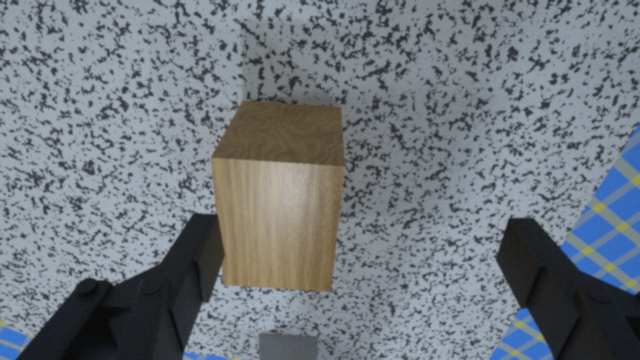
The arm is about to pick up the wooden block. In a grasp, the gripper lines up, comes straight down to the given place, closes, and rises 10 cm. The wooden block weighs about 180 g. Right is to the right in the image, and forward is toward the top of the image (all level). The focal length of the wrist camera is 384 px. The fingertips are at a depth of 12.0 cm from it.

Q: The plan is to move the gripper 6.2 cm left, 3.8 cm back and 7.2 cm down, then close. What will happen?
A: A finger hits the wooden block on the way in.
